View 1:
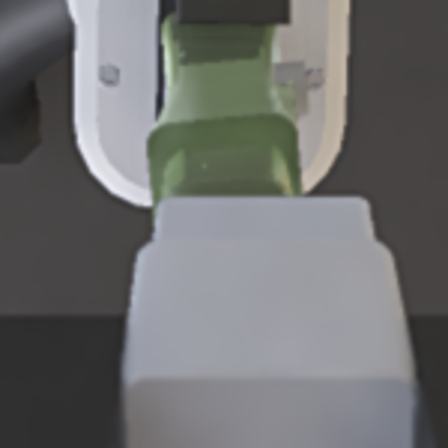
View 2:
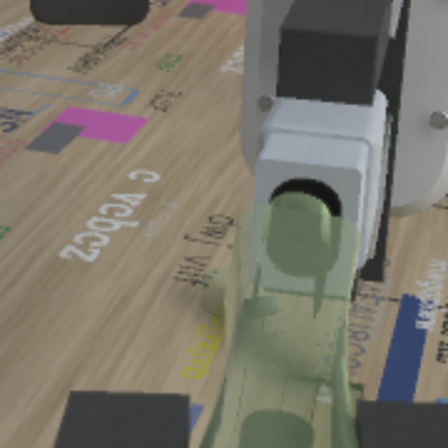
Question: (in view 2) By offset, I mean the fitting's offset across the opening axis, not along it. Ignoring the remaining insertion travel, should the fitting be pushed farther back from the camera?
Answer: Yes.
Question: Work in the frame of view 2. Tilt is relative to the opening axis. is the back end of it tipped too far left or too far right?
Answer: right
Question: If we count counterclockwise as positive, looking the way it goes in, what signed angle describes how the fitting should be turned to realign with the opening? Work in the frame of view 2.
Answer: 5.3°
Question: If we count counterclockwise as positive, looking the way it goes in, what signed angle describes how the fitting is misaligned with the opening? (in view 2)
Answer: -5.3°
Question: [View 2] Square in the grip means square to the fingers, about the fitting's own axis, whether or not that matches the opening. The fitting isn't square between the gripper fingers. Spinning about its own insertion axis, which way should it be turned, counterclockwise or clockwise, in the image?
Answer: counterclockwise
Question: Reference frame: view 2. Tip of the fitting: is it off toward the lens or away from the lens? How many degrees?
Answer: Away from the lens, 2.0°
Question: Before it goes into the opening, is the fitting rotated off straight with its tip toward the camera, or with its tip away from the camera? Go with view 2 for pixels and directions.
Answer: It's rotated with its tip away from the camera.
